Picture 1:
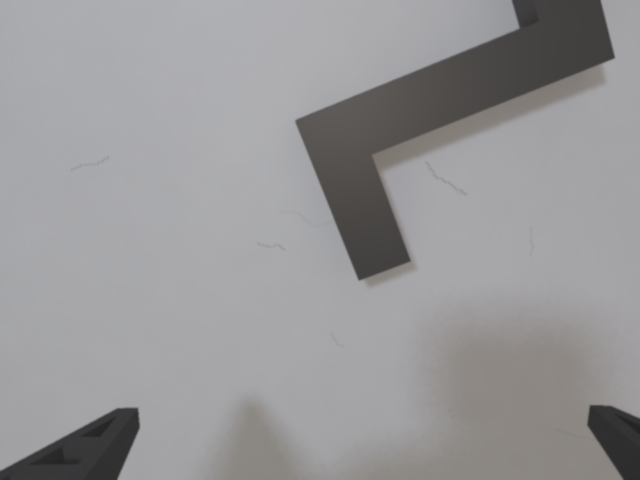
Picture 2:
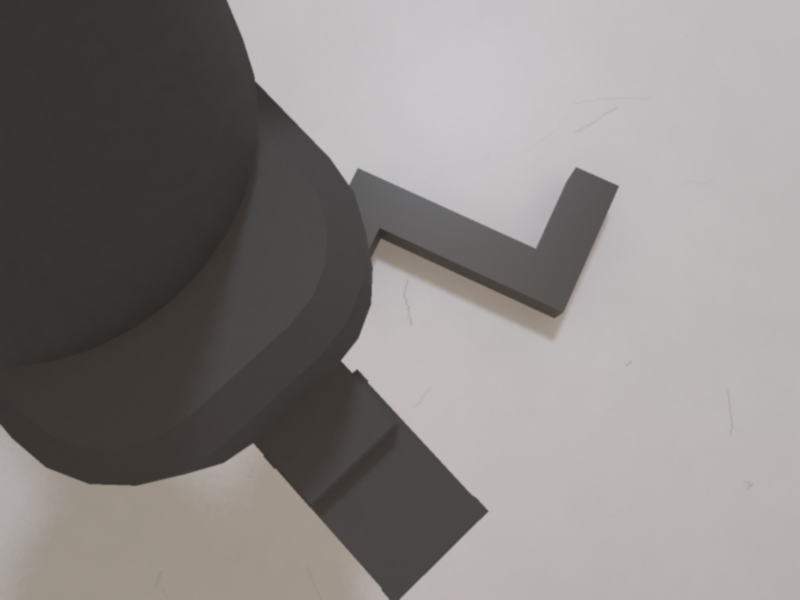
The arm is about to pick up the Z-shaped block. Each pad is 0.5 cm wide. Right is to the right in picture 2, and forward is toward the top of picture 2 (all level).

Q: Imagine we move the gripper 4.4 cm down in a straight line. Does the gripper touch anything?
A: No.
